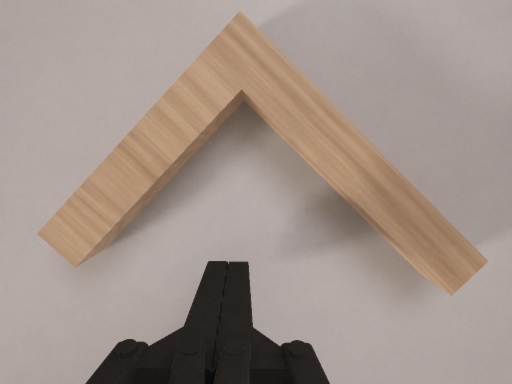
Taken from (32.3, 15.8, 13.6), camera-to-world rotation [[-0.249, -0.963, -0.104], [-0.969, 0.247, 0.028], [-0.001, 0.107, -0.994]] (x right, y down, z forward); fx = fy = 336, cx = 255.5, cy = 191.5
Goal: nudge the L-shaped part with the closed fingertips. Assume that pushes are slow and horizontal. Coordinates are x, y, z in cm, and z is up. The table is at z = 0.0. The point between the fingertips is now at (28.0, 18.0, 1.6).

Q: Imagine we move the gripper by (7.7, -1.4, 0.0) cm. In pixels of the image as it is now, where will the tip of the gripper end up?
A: (211, 63)

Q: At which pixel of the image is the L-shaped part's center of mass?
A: (261, 160)

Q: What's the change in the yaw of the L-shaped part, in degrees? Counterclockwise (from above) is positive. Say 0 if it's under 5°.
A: -19

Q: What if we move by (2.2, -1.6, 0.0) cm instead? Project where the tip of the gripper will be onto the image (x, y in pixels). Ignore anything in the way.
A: (256, 214)

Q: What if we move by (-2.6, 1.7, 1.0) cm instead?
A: (197, 374)

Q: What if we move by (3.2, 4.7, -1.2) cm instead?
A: (96, 225)

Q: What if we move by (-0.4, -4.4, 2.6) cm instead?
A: (372, 292)

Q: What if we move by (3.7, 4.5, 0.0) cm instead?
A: (83, 218)

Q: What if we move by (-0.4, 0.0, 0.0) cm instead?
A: (231, 293)
